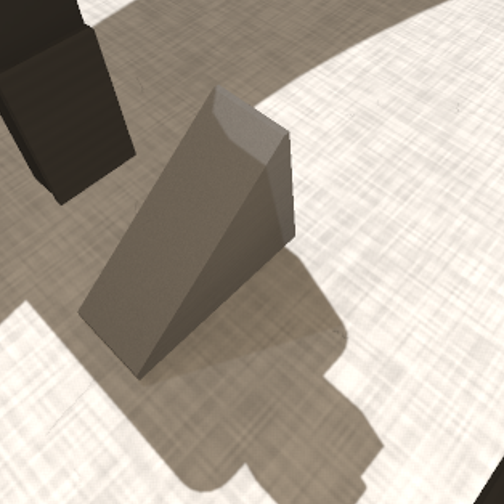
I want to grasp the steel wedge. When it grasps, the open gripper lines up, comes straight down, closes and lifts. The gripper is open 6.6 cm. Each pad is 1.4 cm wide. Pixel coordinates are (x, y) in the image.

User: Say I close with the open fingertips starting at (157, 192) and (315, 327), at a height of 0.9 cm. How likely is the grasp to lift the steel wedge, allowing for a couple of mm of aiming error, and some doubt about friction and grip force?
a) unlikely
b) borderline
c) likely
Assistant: c
